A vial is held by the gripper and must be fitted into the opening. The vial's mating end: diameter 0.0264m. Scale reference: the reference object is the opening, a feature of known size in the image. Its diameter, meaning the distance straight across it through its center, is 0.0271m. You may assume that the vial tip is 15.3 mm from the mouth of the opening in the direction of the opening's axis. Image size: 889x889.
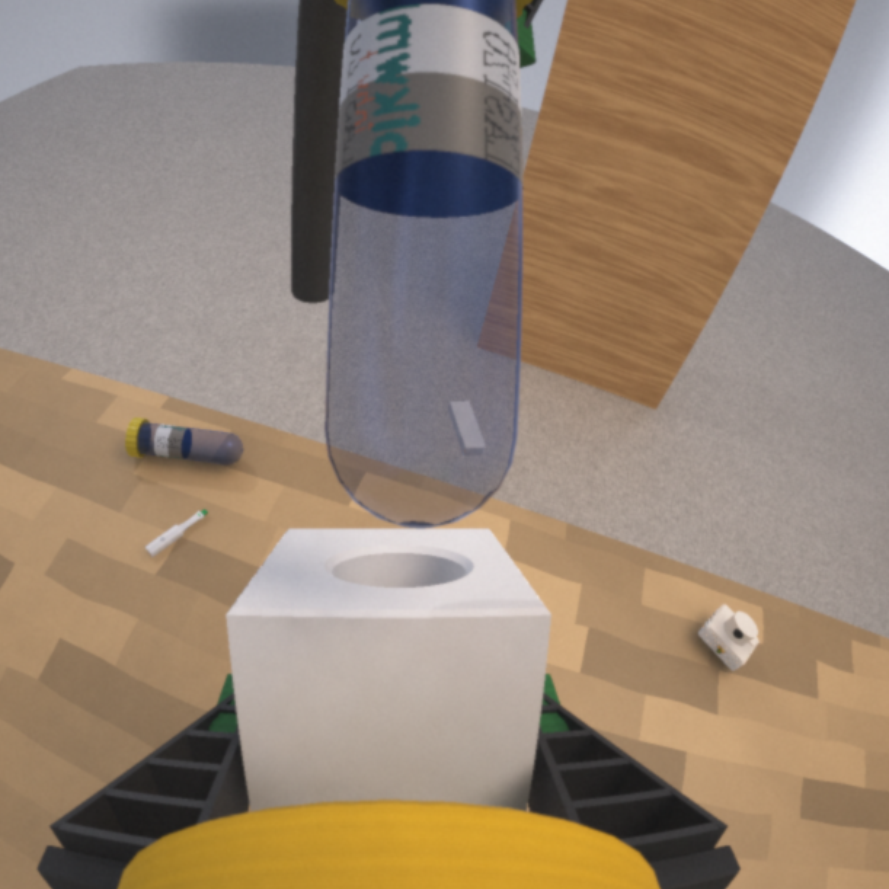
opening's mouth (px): (399, 563)
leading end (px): (417, 524)
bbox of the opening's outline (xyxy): [331, 546, 466, 585]
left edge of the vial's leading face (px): (398, 524)
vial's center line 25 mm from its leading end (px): (424, 345)
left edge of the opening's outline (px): (332, 562)
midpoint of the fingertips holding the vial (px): (436, 1)
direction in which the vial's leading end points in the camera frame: [-0.03, 0.98, 0.18]
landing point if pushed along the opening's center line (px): (415, 625)
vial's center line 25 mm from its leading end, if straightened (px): (418, 344)
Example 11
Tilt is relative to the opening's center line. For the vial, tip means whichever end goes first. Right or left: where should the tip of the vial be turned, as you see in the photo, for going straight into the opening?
right
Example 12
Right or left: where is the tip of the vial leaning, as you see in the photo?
left
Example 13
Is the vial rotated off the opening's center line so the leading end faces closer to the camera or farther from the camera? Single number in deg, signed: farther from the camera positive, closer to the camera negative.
-1
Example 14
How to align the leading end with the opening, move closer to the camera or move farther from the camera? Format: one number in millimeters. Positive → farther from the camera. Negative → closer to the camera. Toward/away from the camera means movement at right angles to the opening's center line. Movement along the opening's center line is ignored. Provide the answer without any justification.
32.2
